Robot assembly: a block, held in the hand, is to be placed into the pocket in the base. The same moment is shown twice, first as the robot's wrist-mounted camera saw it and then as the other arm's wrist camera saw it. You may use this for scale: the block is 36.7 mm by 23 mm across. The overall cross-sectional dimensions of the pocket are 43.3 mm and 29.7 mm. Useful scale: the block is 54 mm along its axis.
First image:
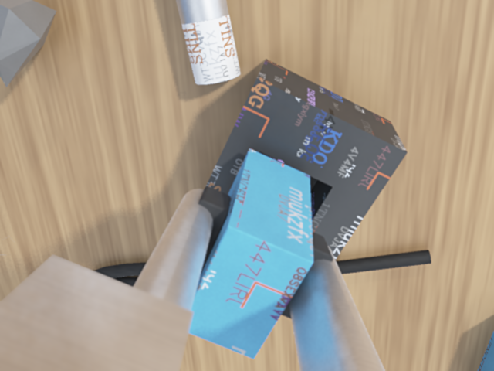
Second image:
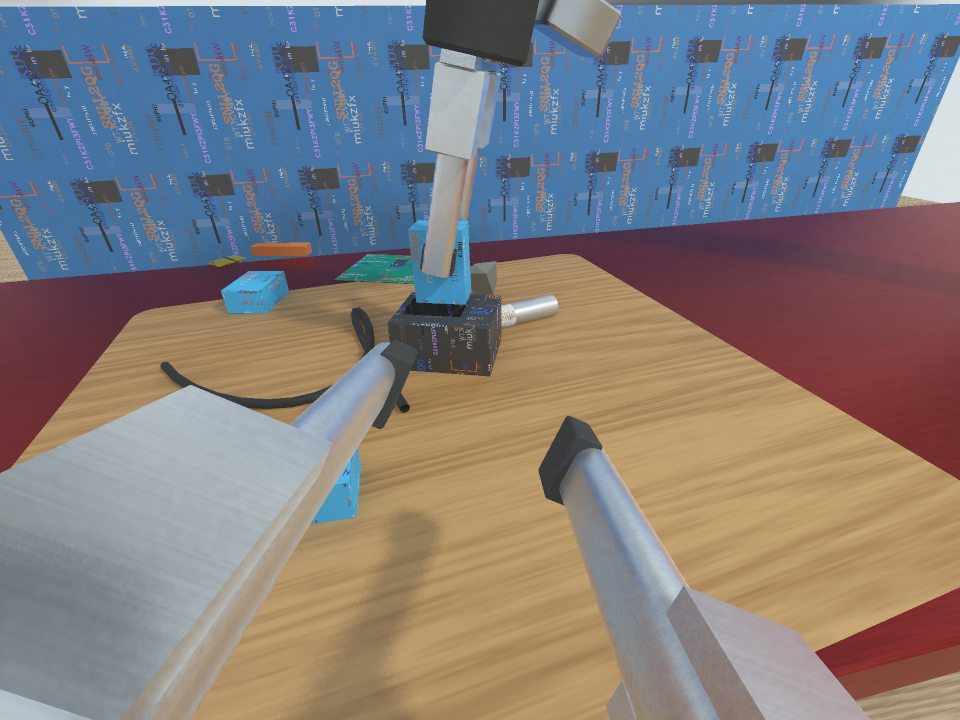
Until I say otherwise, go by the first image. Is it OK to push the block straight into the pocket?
No. Move the block 5.1 mm to the right and 6.8 mm further from the camera. Then push it straight in.
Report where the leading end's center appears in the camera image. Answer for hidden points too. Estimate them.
(258, 204)
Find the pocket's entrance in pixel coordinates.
(269, 216)
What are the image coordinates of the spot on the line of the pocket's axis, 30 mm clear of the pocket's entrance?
(263, 260)
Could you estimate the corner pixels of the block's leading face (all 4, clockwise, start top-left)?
(249, 148), (309, 175), (266, 254), (210, 230)
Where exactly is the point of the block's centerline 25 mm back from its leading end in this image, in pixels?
(251, 240)
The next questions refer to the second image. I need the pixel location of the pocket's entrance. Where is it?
(435, 307)
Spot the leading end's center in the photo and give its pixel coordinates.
(444, 297)
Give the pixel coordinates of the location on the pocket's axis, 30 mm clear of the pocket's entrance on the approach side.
(432, 268)
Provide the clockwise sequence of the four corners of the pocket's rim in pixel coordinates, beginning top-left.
(413, 298), (468, 300), (460, 317), (401, 314)
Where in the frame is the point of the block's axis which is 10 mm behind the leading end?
(443, 284)
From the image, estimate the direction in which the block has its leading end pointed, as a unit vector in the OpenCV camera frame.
[0.03, 0.85, 0.52]
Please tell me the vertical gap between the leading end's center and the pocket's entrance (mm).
5.1
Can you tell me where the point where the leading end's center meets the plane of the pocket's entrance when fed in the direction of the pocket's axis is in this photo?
(444, 303)
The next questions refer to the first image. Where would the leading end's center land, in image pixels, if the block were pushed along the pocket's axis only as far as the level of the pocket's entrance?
(259, 197)
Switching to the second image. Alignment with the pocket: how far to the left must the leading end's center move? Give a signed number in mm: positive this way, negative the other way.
6.8
